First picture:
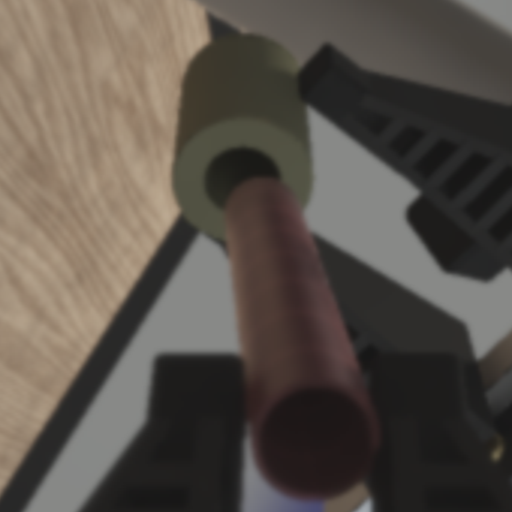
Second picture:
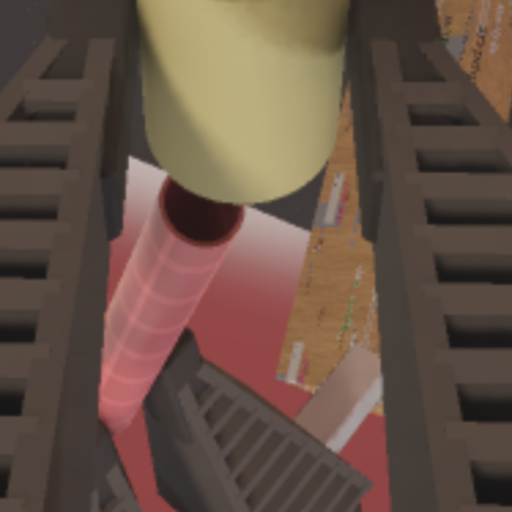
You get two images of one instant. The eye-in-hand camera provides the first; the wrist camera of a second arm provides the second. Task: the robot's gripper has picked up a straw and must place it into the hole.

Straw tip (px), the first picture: (263, 215)
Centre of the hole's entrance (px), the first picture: (242, 181)
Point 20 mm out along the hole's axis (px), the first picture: (241, 252)
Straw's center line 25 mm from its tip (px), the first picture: (275, 267)
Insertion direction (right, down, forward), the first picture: [-0.04, -0.42, 0.91]
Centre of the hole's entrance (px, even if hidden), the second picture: (241, 119)
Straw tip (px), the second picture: (202, 203)
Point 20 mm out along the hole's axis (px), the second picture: (240, 222)
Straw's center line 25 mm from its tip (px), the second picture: (162, 284)
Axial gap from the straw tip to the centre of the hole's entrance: 16.3 mm
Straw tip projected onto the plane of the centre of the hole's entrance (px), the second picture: (200, 118)
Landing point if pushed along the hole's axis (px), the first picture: (262, 160)
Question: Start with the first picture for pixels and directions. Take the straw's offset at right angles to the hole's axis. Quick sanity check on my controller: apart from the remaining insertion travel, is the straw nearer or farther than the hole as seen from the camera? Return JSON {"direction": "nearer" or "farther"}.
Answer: {"direction": "nearer"}
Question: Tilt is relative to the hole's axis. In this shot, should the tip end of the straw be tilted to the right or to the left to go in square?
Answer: It should be tilted to the right.
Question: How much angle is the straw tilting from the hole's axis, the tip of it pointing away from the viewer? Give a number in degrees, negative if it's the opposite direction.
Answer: +15
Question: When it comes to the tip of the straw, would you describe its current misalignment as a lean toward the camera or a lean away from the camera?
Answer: Away
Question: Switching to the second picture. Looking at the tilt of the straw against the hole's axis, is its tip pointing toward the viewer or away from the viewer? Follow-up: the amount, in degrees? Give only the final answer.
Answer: 8° toward
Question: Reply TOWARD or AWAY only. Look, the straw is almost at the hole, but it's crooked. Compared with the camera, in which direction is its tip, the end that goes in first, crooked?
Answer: TOWARD
